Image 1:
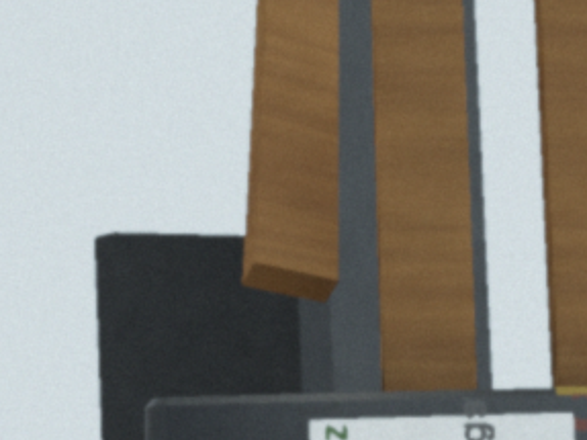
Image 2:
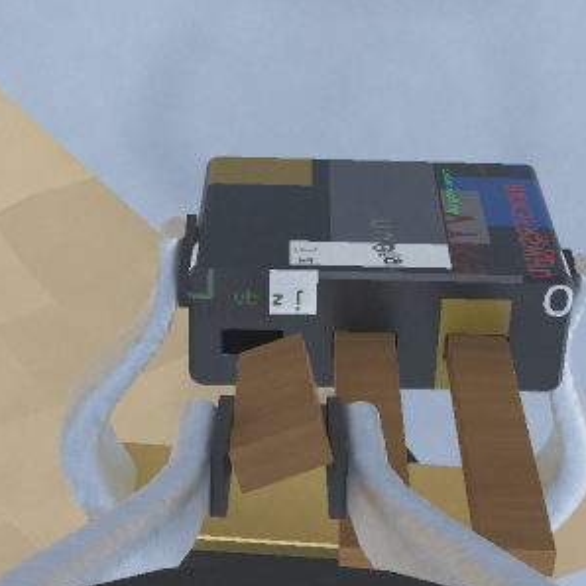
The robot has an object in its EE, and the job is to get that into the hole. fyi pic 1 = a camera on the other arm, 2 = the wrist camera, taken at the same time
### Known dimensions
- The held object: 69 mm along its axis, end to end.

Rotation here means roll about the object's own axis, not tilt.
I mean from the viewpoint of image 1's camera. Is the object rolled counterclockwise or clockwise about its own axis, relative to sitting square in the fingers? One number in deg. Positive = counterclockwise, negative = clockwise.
-20.0
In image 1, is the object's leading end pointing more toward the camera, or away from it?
toward
